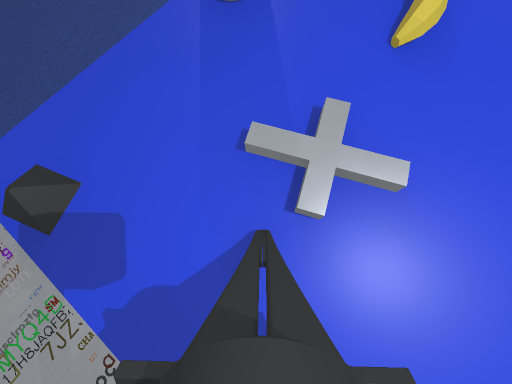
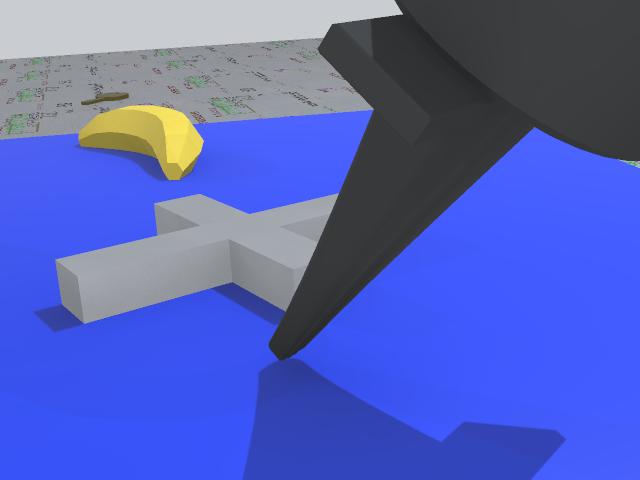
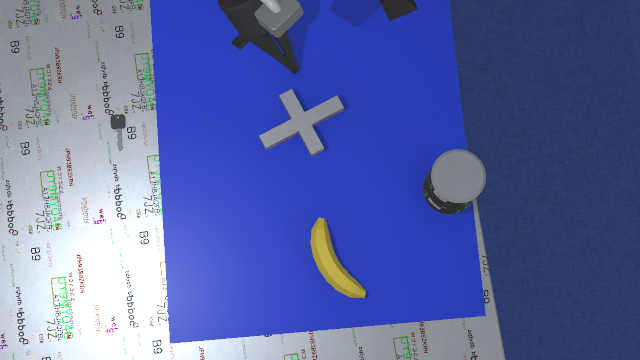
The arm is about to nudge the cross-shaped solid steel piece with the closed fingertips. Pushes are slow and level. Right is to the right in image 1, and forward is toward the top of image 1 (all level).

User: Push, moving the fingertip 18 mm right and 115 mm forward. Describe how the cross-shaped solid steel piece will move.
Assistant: It slides, and turns clockwise by about 40° (seen from above).
